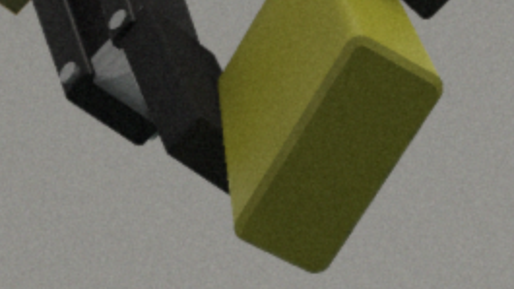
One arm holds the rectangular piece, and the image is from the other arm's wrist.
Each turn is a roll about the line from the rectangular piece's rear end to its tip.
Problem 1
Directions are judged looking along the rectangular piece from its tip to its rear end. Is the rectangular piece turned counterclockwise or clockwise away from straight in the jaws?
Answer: counterclockwise

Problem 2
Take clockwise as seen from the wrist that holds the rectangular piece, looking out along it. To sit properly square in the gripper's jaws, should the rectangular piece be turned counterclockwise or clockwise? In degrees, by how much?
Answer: counterclockwise, 14.0°
